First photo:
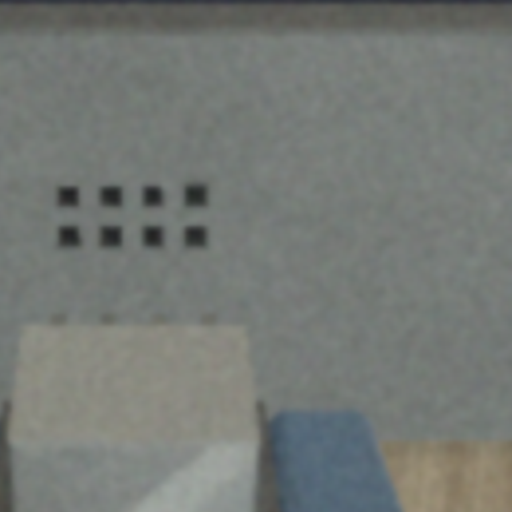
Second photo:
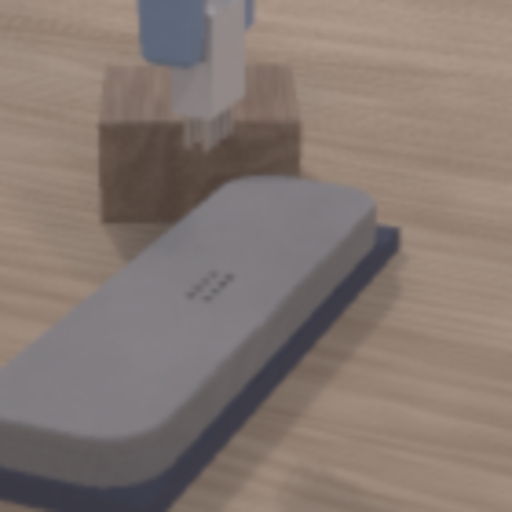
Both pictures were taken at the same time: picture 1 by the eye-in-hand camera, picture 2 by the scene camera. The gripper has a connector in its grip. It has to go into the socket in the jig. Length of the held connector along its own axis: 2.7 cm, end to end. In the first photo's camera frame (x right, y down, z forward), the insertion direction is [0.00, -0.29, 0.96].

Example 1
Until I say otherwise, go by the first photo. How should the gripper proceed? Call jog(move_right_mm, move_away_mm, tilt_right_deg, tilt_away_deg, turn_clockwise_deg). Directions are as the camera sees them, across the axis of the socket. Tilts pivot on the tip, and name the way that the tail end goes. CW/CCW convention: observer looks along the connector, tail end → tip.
jog(0.0, 0.2, 0, 0, 0)
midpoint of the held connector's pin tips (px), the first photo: (133, 345)
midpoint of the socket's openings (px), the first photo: (132, 216)
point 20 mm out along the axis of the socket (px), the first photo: (133, 299)
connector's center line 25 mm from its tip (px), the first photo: (133, 491)
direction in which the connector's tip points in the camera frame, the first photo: [0.00, -0.28, 0.96]
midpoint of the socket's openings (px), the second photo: (210, 286)
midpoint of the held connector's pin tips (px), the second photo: (209, 140)
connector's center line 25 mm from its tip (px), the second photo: (208, 13)
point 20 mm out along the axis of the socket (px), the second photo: (208, 189)
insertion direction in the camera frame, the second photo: [0.00, 0.96, 0.27]
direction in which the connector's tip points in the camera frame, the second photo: [-0.01, 0.96, 0.27]
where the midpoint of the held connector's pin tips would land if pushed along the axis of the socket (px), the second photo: (211, 286)
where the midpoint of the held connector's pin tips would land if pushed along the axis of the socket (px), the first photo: (132, 214)
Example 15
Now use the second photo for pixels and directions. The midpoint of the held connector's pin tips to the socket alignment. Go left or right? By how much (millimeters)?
left, 0.2 mm
